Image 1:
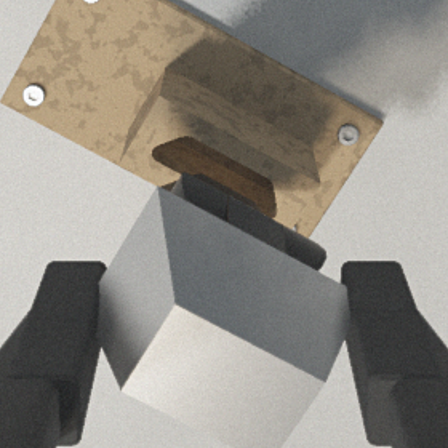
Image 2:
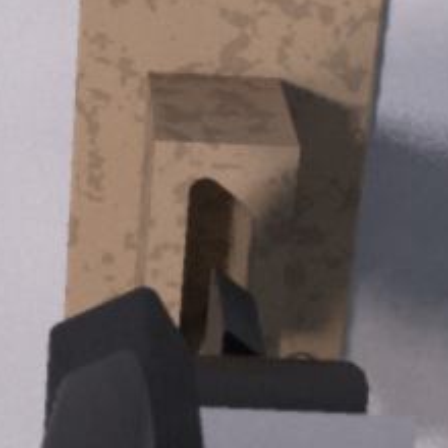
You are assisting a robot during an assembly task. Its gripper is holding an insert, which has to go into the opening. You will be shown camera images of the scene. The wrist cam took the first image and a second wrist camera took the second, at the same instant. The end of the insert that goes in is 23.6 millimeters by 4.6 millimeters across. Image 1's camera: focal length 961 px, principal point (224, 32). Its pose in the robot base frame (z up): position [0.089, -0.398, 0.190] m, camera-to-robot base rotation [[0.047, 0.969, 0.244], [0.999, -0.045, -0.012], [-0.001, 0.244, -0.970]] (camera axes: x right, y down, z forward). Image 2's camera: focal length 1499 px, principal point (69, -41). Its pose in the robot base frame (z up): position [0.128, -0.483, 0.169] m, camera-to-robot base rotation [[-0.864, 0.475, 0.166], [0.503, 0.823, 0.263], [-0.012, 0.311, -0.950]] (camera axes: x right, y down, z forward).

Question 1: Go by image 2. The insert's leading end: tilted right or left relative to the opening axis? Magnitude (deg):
left, 0.2°
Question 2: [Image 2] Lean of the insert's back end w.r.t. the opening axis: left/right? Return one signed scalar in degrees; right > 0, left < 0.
0.2
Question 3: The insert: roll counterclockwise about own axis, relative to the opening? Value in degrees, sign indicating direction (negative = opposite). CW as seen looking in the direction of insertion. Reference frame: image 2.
0.0
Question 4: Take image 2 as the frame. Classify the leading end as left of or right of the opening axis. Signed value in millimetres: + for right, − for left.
-0.2
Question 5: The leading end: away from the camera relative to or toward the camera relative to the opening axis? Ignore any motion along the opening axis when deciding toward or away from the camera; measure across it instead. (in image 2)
away
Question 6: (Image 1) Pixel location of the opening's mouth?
(220, 174)
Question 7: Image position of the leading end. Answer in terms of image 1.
(223, 194)
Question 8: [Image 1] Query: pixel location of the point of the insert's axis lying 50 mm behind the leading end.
(223, 351)
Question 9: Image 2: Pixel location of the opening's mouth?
(215, 287)
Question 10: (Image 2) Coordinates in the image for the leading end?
(220, 333)
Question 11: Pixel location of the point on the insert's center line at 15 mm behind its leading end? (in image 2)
(234, 419)
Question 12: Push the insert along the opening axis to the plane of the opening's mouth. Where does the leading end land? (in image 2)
(214, 293)
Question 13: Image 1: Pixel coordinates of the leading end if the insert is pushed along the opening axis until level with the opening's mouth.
(223, 176)
